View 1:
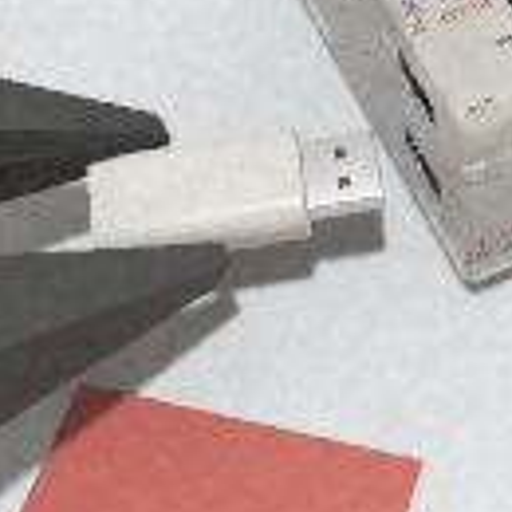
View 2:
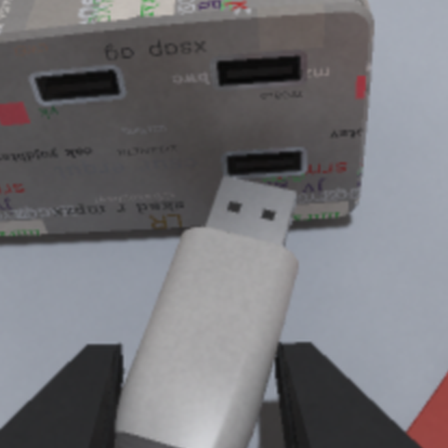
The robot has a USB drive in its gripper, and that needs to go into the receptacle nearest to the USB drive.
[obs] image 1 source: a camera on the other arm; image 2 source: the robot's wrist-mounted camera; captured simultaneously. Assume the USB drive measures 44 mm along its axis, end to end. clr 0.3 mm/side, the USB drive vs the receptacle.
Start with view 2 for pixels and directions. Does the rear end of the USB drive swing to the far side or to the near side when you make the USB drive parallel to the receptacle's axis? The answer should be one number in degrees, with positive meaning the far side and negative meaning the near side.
-2
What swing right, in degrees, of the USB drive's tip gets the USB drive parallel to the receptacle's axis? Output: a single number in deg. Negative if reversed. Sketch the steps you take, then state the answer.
Tip at (259, 191)
30 mm back along its center line: (205, 360)
If it were straight, that would be at (269, 363)
The difference has a component of 64.5 px left
At about 7.55 px/mm, that's 64.5 / 7.55 = 8.5 mm
Its rear end leans asin(8.5 / 30) = 16° that way, so its tip points right
Answer: -16
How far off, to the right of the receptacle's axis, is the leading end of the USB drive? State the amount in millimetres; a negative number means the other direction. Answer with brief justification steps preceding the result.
Tip at (259, 191), receptacle at (264, 163)
Gap along the axis ≈ 6.9 mm
Pushed straight in, it lands at (257, 159)
Its miss has a component of 7.2 px left
Scale that way ≈ 6.07 px/mm
Offset = 7.2 / 6.07 = 1.2 mm
Answer: -1.2
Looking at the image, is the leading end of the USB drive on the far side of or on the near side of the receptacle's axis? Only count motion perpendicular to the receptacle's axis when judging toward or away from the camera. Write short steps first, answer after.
View 2: tip at (259, 191), receptacle at (264, 163)
View 1: tip at (379, 168), receptacle at (422, 161)
Let g be the gap along the axis, d the offset away from view 2's camera, and s the offset to the right in view 2
s ≈ -1.2 mm
In view 2 it looks 4.3 mm out along the axis: 0.73 g + 0.69 d = 4.3
In view 1 it looks 6.7 mm out along the axis: 0.98 g + 0.17 d - 0.12 s = 6.7
Solving: g = 6.9 mm, d = -1.0 mm
Answer: Near side
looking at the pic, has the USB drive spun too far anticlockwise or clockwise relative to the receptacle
clockwise
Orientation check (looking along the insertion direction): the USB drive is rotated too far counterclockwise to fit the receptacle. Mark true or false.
False
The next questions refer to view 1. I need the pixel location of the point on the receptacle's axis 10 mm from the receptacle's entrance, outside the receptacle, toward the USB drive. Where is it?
(364, 184)
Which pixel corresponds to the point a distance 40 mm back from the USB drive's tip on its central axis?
(123, 211)
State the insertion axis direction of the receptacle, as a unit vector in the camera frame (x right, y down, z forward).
[0.88, -0.36, 0.32]
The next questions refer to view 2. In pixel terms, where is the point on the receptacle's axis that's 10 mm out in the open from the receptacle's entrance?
(268, 210)
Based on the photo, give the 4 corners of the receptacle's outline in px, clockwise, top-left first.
(225, 155), (302, 150), (302, 171), (228, 176)
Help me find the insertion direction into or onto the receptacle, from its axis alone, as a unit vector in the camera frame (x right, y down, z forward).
[0.03, -0.73, 0.69]
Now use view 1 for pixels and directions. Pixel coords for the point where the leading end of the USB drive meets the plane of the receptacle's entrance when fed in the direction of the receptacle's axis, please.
(418, 152)
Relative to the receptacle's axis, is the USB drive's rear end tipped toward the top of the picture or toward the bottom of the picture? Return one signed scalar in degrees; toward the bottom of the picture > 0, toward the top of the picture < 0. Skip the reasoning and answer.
-13
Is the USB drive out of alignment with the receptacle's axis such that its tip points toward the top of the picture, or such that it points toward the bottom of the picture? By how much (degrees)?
Down, 13 degrees
